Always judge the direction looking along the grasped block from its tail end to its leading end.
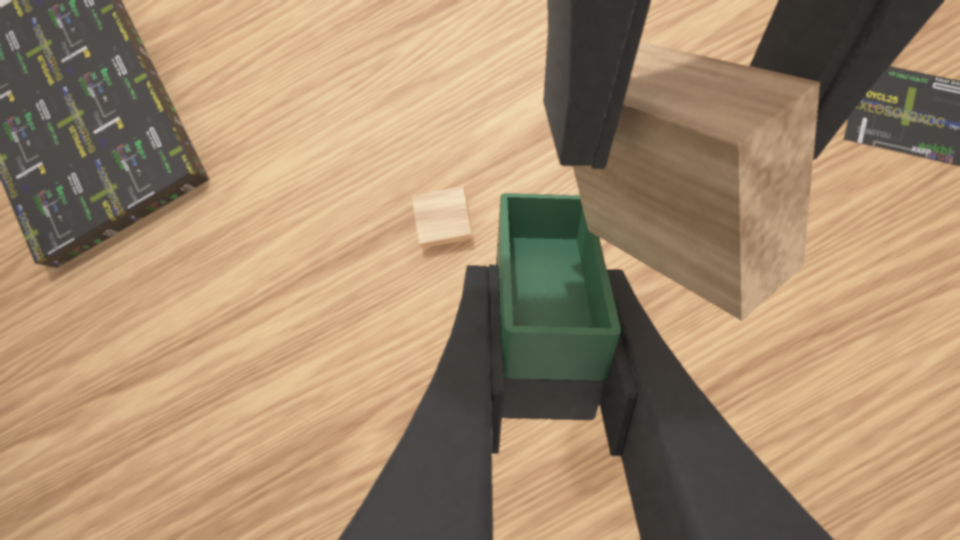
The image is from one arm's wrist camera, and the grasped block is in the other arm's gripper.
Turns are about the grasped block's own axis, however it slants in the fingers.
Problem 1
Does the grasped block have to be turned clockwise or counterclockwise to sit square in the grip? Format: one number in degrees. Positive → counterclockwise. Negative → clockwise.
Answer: -29.2
